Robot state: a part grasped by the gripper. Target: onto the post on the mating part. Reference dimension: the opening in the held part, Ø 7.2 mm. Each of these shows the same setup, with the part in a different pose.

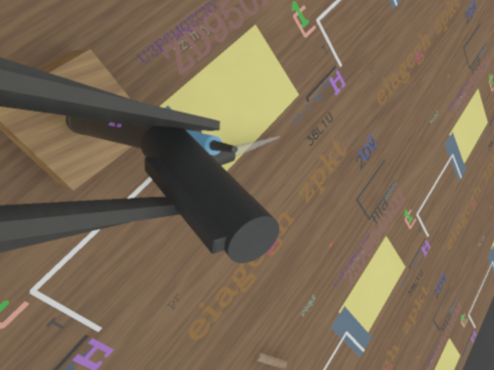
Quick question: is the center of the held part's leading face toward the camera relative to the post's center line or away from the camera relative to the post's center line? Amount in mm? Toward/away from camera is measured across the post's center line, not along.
23.1 mm toward

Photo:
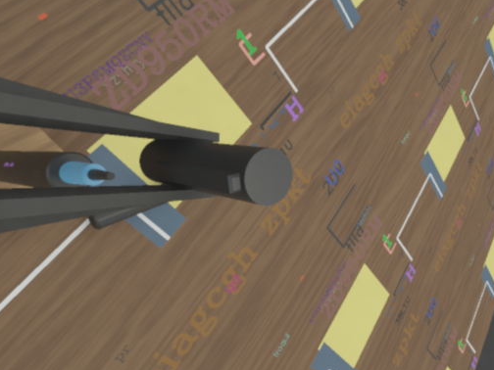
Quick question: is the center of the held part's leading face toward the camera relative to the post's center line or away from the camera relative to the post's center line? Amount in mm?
3.9 mm away
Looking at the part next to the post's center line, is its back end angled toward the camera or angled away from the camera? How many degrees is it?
0°

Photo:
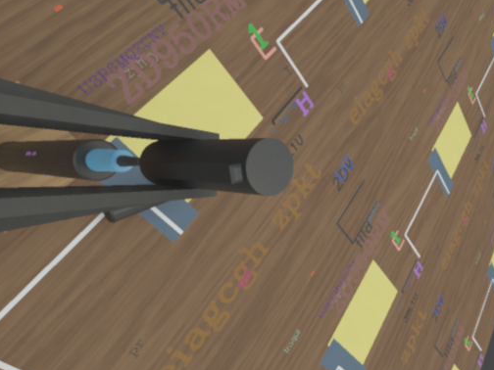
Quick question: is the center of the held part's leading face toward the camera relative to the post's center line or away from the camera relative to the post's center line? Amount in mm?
0.0 mm
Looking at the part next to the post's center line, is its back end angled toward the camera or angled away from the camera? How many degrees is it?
0°

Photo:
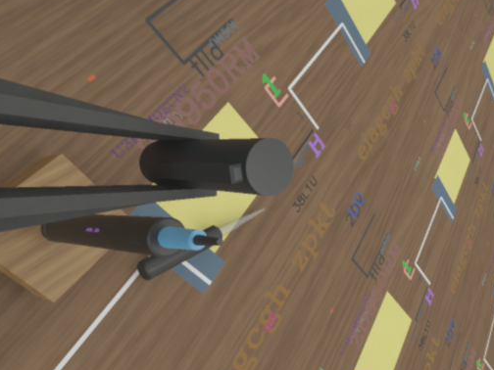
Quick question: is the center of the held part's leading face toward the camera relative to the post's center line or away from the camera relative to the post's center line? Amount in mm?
19.7 mm toward
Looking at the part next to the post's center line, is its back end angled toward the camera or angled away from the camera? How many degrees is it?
1° toward

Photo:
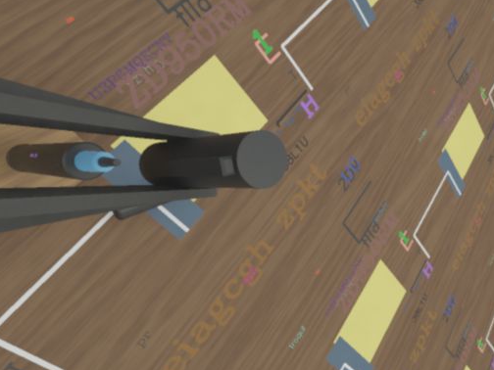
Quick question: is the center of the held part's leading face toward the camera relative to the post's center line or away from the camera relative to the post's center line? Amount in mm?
1.5 mm away
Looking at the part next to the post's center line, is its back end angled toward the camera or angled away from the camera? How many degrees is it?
1° away

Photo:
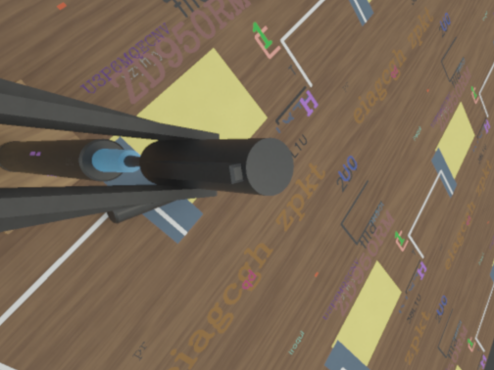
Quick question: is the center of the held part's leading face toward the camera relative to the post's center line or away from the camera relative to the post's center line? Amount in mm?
0.0 mm
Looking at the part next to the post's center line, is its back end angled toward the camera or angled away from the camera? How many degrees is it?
0°

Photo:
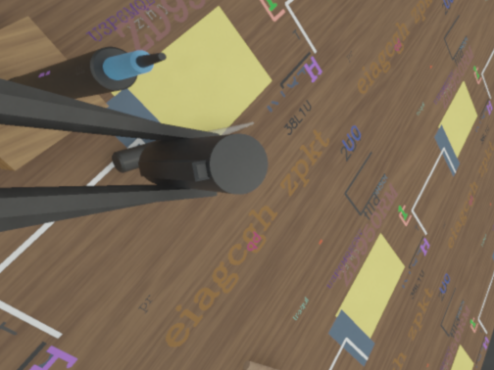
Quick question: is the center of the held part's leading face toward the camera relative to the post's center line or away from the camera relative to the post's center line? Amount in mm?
6.8 mm toward
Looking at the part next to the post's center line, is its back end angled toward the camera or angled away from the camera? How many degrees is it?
8° toward

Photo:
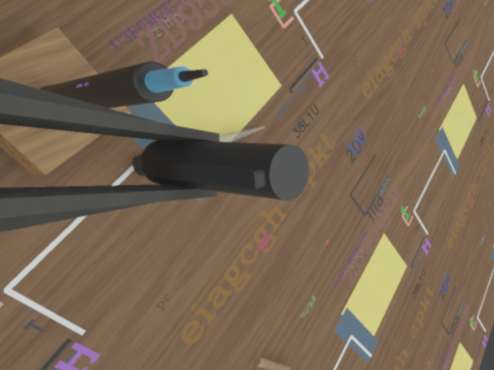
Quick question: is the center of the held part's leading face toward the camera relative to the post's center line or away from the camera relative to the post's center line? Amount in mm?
18.3 mm toward
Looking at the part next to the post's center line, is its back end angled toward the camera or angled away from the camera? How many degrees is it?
5° away
